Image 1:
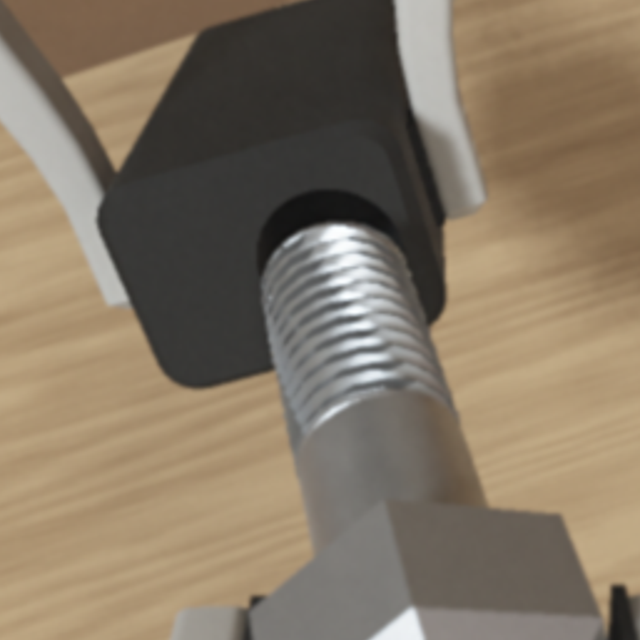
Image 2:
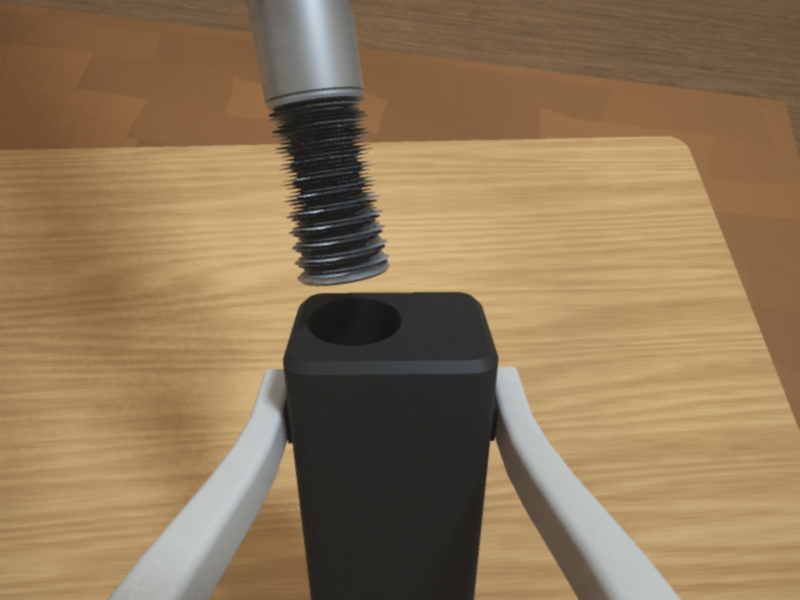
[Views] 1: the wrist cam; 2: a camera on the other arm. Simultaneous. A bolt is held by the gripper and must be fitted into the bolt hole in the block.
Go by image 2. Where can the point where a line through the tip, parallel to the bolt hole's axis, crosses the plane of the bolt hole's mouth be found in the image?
(347, 323)
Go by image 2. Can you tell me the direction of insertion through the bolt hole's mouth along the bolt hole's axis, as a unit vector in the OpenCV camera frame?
[0.00, 0.89, 0.46]
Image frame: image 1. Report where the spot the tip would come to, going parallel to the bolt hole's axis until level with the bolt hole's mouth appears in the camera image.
(338, 248)
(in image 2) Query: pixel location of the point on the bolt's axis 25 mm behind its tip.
(324, 153)
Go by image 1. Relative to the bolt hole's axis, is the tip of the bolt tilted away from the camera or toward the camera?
toward
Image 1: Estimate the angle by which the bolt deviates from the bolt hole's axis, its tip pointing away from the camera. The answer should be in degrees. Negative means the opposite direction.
-9.0
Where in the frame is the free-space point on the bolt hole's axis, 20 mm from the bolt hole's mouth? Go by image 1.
(322, 320)
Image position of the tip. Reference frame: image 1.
(334, 282)
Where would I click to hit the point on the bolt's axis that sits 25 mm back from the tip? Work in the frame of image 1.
(366, 400)
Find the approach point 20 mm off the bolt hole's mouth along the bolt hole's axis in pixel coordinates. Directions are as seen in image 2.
(351, 236)
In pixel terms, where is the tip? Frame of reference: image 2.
(344, 274)
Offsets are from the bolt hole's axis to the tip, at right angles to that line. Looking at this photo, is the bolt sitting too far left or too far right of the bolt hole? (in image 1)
It's sitting too far right.
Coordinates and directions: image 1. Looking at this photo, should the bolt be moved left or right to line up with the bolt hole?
It should be moved left.
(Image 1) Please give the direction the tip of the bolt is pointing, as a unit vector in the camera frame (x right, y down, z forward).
[-0.24, -0.63, 0.74]
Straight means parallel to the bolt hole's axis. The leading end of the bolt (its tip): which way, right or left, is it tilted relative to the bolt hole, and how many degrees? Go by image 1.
Left, 12.9°
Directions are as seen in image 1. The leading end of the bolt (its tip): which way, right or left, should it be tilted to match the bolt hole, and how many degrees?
Right, 12.9°
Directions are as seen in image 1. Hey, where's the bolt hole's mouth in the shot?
(331, 259)
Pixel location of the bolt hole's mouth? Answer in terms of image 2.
(354, 320)
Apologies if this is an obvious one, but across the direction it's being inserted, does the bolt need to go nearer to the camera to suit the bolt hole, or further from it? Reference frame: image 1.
further
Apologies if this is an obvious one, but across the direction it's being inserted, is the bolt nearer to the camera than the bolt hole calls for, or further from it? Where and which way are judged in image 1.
nearer
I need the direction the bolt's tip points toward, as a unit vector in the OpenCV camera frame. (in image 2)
[0.14, 0.96, 0.24]
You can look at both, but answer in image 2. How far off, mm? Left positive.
1.7 mm
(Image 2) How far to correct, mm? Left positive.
-1.7 mm
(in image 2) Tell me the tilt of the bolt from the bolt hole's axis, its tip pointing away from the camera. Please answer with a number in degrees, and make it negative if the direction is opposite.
-14.3
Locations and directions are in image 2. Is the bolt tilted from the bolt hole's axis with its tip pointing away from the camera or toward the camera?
toward
